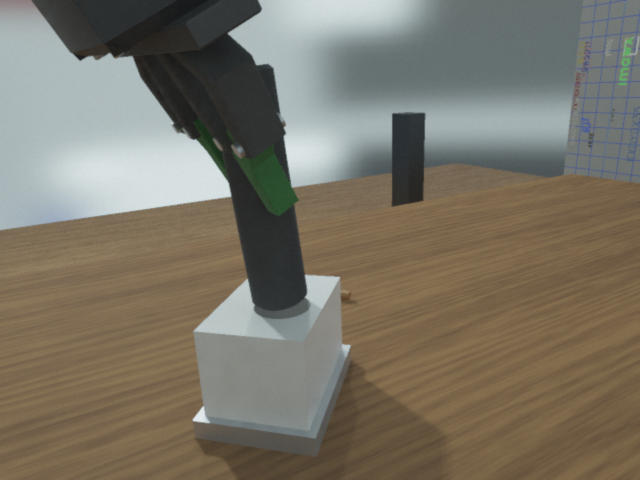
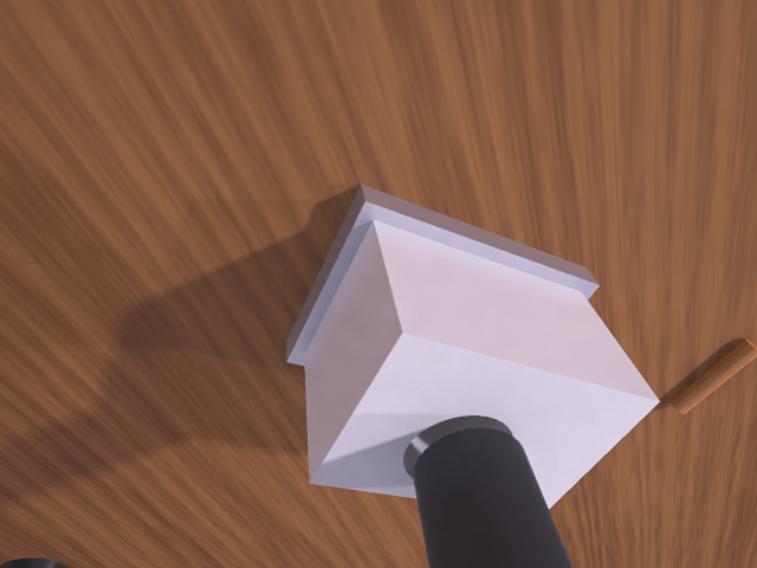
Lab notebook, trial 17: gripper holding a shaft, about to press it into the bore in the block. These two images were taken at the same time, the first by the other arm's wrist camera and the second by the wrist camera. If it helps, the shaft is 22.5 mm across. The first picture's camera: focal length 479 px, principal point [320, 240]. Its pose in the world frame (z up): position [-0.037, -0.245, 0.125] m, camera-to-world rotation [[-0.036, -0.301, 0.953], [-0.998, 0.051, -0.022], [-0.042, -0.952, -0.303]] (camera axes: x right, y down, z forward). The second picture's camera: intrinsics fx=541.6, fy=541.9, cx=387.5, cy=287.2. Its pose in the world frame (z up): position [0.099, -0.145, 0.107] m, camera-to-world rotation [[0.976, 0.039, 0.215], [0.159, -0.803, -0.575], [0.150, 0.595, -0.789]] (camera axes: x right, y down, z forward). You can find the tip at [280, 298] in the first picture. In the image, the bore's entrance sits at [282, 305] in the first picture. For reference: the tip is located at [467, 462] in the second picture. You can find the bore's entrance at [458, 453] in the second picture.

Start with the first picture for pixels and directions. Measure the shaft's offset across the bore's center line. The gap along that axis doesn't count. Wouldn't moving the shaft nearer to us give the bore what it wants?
Yes

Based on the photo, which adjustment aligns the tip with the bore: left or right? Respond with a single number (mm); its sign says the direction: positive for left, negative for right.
-0.5

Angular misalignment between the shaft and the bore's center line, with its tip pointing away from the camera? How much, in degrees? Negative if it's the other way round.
3

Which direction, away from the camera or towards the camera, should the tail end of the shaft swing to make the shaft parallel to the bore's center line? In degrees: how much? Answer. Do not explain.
3° away

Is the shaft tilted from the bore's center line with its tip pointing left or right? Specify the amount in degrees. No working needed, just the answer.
5° right

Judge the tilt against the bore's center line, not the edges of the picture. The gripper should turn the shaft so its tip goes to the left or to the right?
So the tip goes to the left.
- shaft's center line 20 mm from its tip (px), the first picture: [272, 252]
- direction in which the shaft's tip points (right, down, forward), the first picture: [0.13, 0.93, 0.36]
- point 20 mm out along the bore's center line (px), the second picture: [488, 549]
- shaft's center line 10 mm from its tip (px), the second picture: [480, 506]
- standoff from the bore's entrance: 2.8 mm
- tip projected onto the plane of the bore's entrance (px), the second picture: [464, 451]
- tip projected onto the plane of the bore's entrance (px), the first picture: [280, 304]
